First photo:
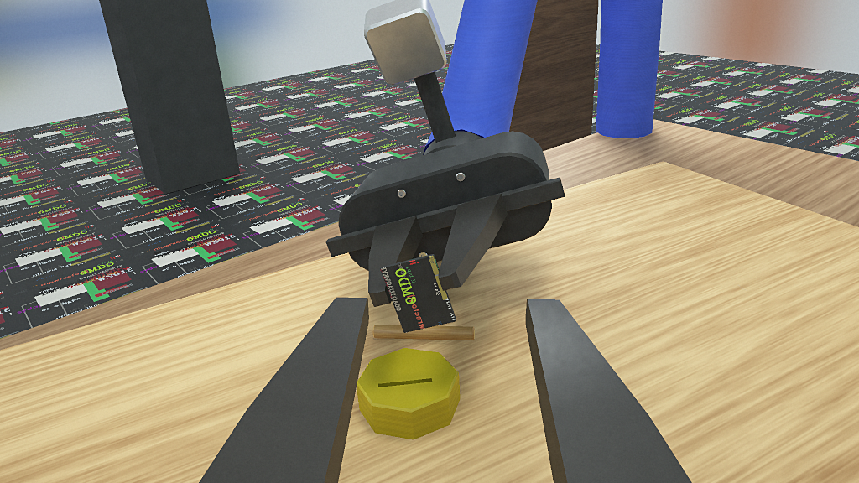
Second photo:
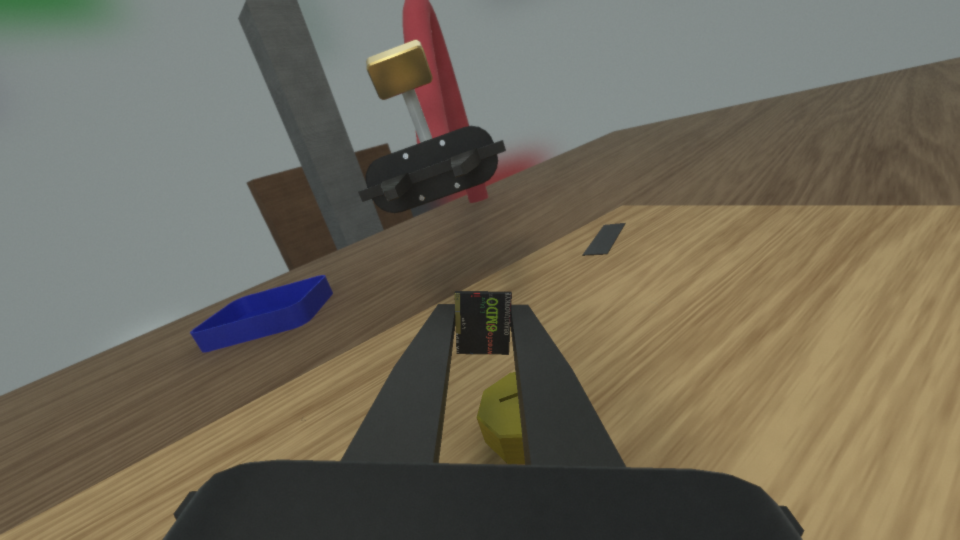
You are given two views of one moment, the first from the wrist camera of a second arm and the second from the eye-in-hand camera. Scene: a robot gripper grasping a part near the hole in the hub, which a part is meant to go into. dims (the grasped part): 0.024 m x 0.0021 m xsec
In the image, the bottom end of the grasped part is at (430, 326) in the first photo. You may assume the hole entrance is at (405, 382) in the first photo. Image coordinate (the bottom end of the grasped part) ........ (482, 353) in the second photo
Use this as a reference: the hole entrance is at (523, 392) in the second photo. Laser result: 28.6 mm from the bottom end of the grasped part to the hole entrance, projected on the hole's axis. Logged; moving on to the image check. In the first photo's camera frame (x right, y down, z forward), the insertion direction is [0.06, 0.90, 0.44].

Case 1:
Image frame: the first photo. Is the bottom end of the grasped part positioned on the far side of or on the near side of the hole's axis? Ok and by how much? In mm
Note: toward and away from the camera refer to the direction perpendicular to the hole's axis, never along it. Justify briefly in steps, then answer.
The first photo: leading end at (430, 326), hole at (405, 382)
The second photo: leading end at (482, 353), hole at (523, 392)
Let g be the gap along the axis, d the offset away from the first photo's camera, and s the offset to the right in the first photo
s ≈ 13.0 mm
In the first photo it looks 22.9 mm out along the axis: 0.79 g + 0.61 d - 0.02 s = 22.9
In the second photo it looks 20.9 mm out along the axis: 0.78 g - 0.63 d - 0.06 s = 20.9
Solving: g = 28.6 mm, d = 1.0 mm
Answer: 1.0 mm to the far side
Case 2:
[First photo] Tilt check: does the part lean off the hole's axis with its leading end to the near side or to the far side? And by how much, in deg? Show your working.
If it were straight, the part would be seen about 57° from end-on
It's seen about 65° from end-on
Its tail end leans 65 - 57 = 8° to the far side, so its leading end points to the near side
Answer: 8° to the near side
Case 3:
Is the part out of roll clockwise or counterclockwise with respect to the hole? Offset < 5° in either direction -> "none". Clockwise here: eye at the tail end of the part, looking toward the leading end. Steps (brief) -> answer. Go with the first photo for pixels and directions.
Across its leading end, its midline runs from (404, 332) to (456, 320)
Matched to the hole, that would run from (404, 334) to (456, 317)
So it's rolled about 13° clockwise
Answer: Clockwise
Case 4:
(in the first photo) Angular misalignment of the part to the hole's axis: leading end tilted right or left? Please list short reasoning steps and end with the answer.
Leading end at (430, 326)
30 mm back along its center line: (408, 265)
If it were straight, that would be at (426, 265)
The difference has a component of 17.7 px left
At about 2.38 px/mm, that's 17.7 / 2.38 = 7.4 mm
Its tail end leans asin(7.4 / 30) = 14° that way, so its leading end points right
Answer: Right
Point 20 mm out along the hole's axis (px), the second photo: (513, 358)
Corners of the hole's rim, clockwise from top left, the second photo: (498, 399), (545, 382), (547, 385), (500, 402)
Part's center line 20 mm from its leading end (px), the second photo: (483, 316)
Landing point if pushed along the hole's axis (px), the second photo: (498, 402)
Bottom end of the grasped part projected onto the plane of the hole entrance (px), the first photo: (433, 379)
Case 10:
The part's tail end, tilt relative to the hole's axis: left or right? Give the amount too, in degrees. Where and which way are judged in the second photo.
15° right
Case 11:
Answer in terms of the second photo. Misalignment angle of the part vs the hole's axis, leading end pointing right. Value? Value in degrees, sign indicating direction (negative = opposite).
-15
